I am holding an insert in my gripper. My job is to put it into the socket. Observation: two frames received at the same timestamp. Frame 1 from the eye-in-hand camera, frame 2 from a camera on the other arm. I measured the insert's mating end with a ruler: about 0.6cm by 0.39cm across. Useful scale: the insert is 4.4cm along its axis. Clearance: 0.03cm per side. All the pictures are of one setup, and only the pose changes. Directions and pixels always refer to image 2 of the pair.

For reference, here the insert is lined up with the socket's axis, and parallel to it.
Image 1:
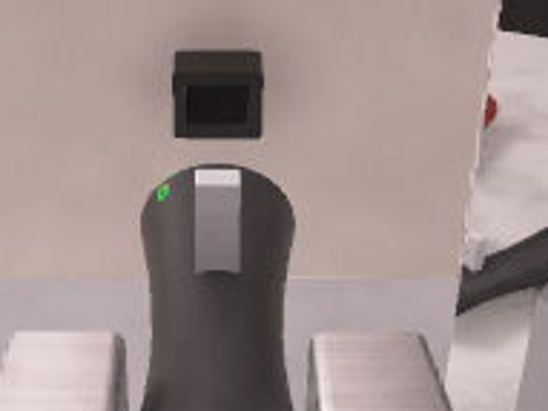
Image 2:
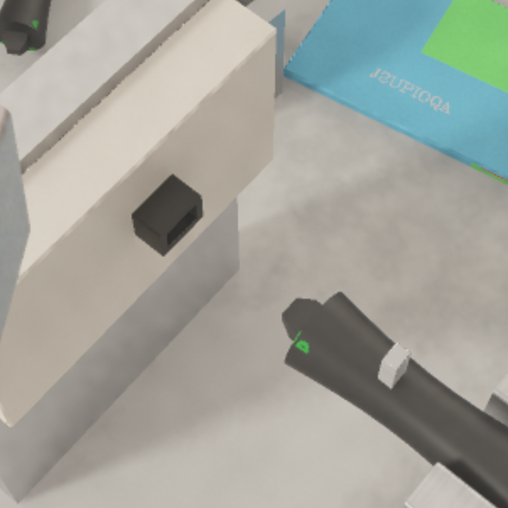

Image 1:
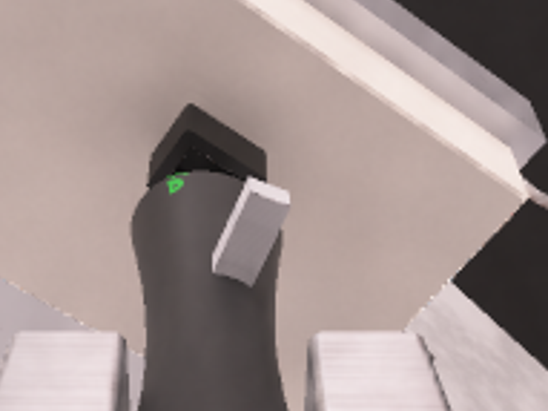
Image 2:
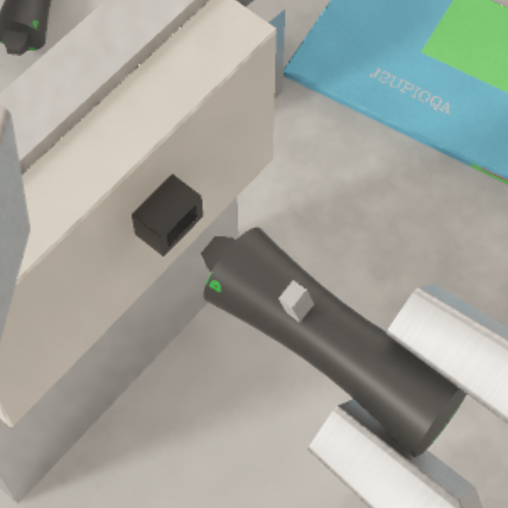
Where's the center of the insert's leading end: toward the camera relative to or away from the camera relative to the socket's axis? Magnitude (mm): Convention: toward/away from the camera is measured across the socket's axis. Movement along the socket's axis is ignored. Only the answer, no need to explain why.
0.0 mm
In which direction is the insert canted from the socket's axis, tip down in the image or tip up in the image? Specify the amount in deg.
Down, 1°
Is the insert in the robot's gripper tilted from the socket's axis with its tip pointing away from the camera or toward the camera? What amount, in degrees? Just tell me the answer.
Away, 3°
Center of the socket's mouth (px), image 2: (182, 226)
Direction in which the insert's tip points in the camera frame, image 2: [-0.77, -0.54, 0.33]

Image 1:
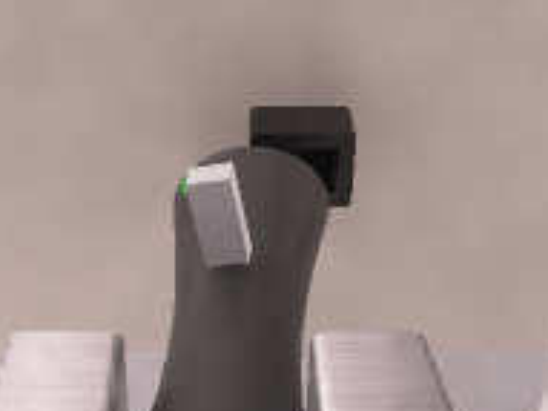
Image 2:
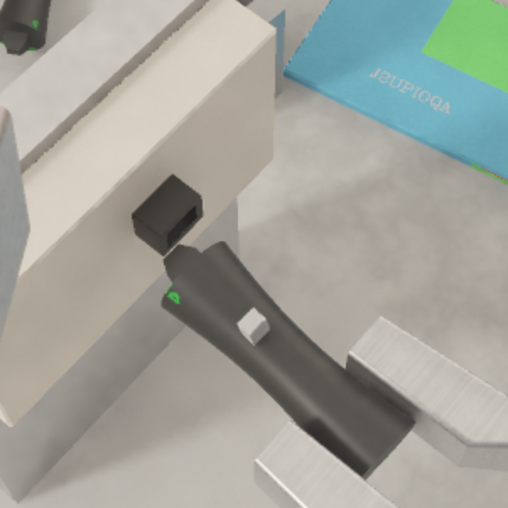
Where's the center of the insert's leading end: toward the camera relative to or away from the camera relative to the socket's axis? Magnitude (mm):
Toward, 1.3 mm
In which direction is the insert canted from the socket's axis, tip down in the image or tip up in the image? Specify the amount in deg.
Up, 6°
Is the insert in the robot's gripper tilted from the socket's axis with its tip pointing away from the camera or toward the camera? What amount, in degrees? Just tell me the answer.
Toward, 2°
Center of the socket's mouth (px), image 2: (182, 226)
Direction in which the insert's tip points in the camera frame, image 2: [-0.72, -0.66, 0.24]

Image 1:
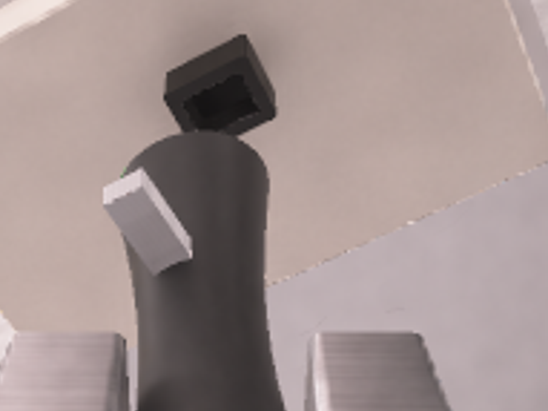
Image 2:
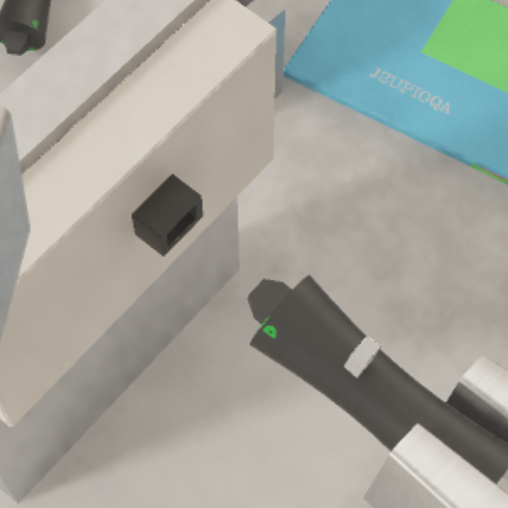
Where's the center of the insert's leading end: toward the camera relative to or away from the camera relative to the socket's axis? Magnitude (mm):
Toward, 3.1 mm
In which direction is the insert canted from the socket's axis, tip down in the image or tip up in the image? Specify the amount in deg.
Up, 3°
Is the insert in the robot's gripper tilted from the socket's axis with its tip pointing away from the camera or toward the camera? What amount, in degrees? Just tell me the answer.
Toward, 7°
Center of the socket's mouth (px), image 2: (182, 226)
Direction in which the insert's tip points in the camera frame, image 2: [-0.76, -0.63, 0.15]

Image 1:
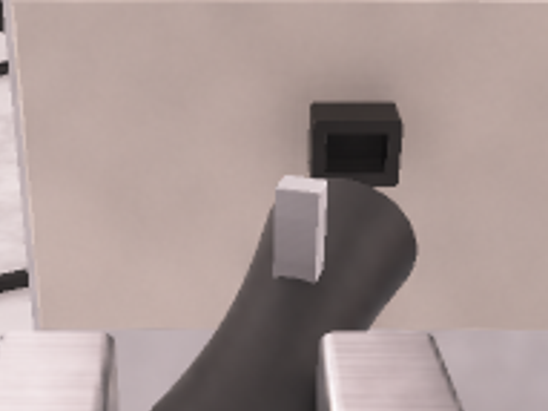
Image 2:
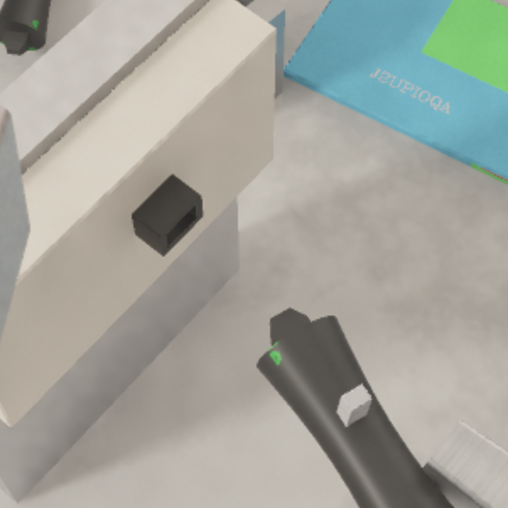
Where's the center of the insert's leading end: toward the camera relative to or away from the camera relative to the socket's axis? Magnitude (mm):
Toward, 2.9 mm
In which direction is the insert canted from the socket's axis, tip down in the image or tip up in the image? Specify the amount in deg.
Up, 18°
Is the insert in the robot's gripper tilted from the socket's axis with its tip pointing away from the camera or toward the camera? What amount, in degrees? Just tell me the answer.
Away, 4°
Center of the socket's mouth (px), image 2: (182, 226)
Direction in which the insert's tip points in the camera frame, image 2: [-0.53, -0.78, 0.34]

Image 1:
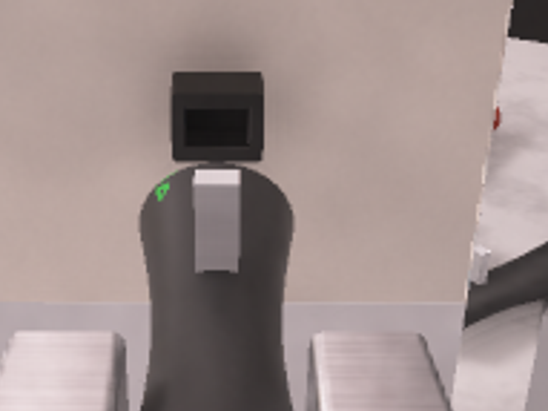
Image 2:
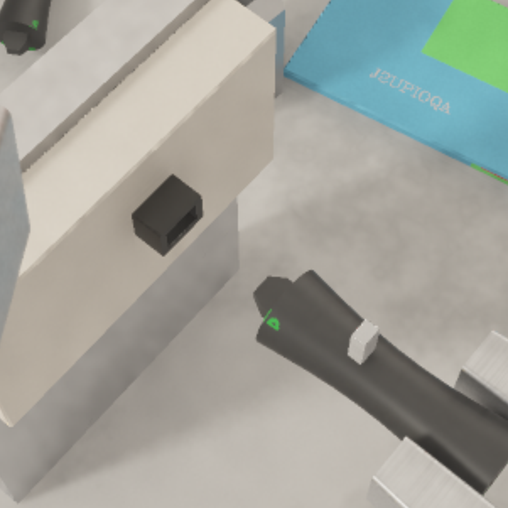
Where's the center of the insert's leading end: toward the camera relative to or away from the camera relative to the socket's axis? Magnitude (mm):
Toward, 0.2 mm
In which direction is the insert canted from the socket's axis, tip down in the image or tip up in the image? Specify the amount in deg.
0°
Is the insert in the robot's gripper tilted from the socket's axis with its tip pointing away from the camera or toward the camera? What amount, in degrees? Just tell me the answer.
0°
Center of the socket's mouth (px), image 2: (182, 226)
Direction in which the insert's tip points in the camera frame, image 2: [-0.77, -0.57, 0.27]
